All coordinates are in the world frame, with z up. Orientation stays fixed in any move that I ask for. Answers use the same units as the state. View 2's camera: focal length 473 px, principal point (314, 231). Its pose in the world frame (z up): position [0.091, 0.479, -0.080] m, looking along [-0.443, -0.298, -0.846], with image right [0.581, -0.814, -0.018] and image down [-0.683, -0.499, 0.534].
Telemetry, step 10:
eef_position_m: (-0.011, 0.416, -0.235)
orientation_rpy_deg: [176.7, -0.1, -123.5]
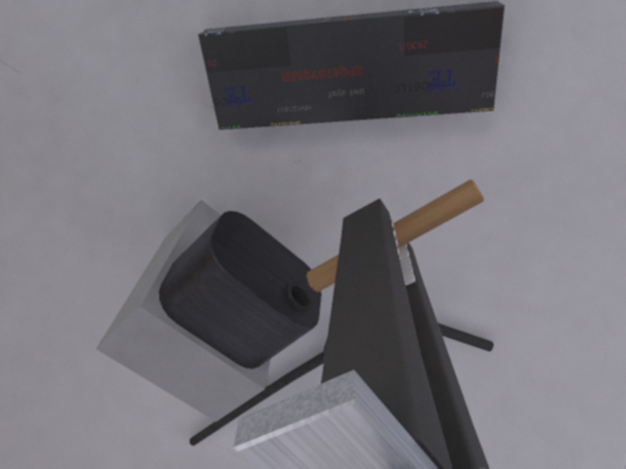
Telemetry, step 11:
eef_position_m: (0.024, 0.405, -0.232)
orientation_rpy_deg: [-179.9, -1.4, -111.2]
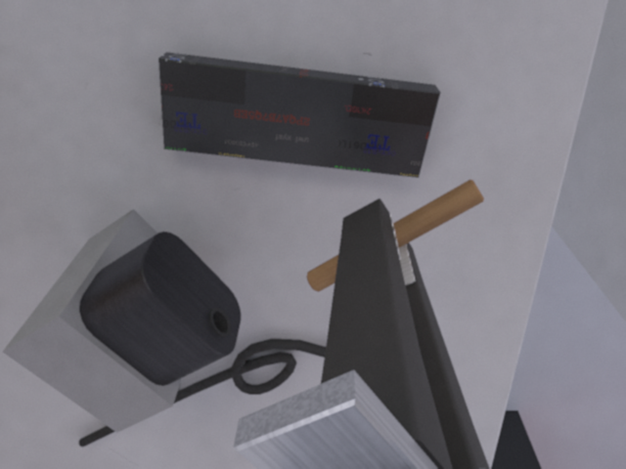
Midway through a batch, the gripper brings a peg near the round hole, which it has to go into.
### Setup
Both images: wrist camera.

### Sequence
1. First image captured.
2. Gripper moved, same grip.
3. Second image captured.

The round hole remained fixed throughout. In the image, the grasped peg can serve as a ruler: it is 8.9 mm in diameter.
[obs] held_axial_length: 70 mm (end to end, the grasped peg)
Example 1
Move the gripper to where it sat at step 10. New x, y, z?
(-0.011, 0.416, -0.235)

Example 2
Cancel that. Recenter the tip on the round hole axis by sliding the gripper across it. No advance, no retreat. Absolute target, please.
(0.025, 0.407, -0.234)
